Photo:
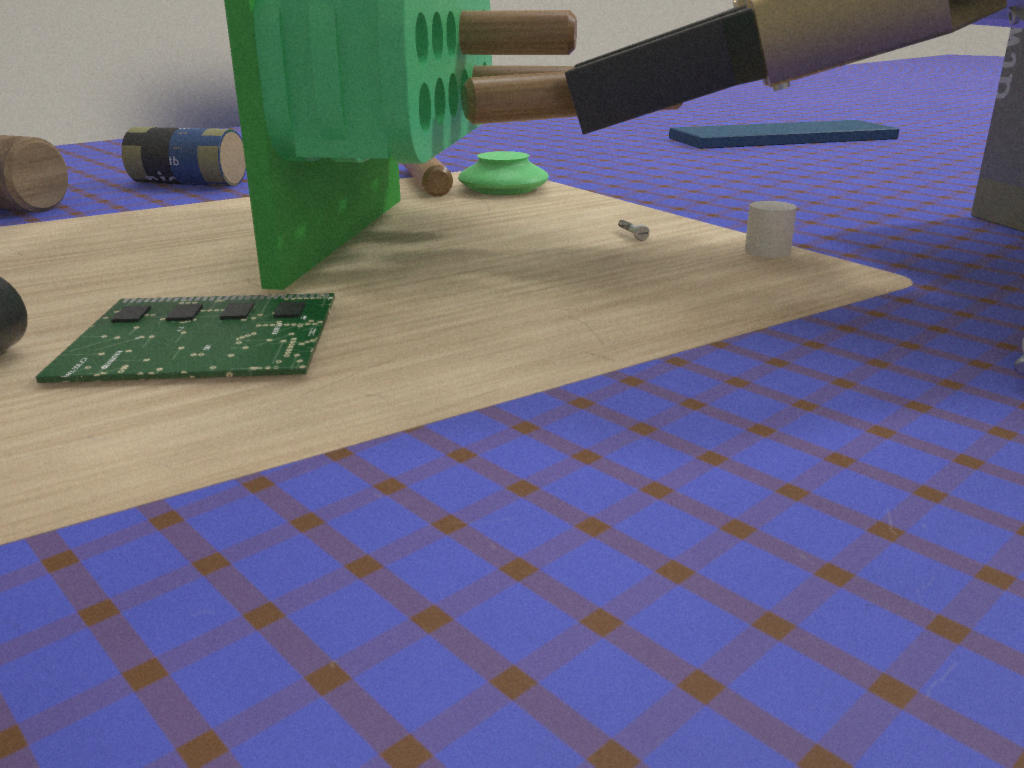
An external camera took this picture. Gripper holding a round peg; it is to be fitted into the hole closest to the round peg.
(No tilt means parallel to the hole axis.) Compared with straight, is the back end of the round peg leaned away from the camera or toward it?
Away from the camera
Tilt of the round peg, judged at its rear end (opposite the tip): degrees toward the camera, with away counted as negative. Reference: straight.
-24°
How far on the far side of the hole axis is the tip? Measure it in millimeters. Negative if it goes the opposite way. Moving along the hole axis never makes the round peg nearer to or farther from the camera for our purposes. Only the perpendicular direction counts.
0.0
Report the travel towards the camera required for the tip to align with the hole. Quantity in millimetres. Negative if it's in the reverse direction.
0.0
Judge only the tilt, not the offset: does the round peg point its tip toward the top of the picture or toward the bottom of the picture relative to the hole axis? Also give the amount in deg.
4 deg down
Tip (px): [465, 101]
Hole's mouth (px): [440, 101]
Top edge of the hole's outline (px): [439, 77]
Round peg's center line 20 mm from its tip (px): [527, 97]
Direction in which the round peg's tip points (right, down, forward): [-0.97, 0.14, -0.22]
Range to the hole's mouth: 28.0 cm
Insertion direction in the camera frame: [-0.99, -0.06, 0.15]
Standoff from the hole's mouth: 7.9 mm
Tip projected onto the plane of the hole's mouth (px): [440, 101]
